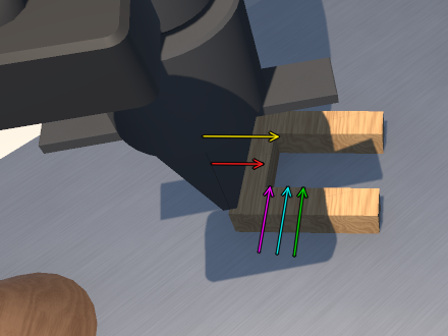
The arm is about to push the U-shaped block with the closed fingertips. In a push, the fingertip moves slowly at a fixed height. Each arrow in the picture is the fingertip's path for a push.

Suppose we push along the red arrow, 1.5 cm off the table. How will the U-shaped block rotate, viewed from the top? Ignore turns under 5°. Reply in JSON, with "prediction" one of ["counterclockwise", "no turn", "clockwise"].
{"prediction": "no turn"}
